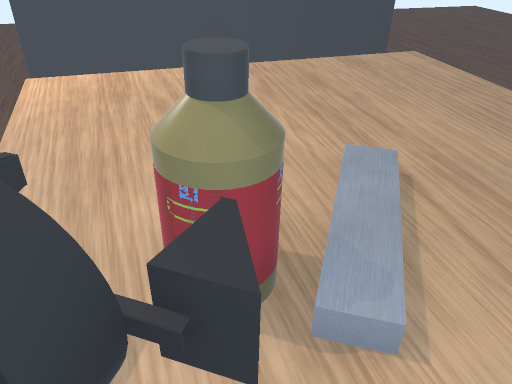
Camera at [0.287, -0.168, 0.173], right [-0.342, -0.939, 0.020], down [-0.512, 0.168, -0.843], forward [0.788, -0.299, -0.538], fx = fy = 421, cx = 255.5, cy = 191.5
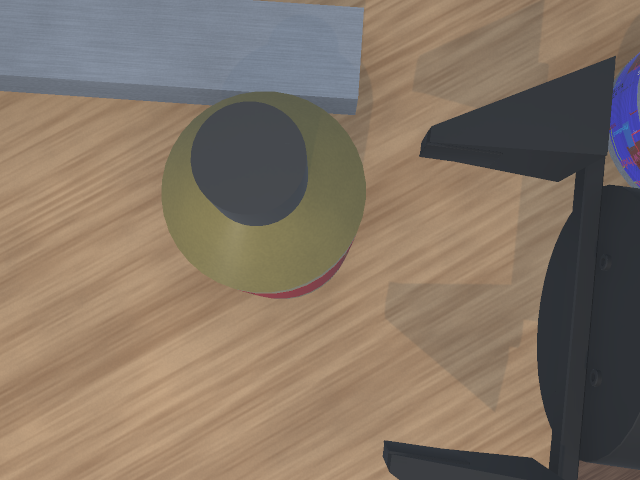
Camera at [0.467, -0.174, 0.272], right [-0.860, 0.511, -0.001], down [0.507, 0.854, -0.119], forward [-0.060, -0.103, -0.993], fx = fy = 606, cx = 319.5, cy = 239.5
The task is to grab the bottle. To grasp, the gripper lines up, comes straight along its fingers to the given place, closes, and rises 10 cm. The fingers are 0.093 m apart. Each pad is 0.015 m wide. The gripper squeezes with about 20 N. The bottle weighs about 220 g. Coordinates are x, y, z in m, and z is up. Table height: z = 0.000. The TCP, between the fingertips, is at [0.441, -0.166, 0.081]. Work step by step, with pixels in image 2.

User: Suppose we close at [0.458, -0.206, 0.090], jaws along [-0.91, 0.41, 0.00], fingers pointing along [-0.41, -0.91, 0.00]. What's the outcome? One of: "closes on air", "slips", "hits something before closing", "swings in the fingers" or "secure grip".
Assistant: Open fingertips: [139, 225] and [443, 190]
Their height above the table: 0.090 m
Way in: clear.
The fingers overlap it by 0.025 m from their tips.
Width at the pads: 0.059 m
Once gripped, the pads press on it about 15° from head-on.
Weight: about 220 g
Center of mass: [273, 210]
The pads can hold that.
Answer: secure grip
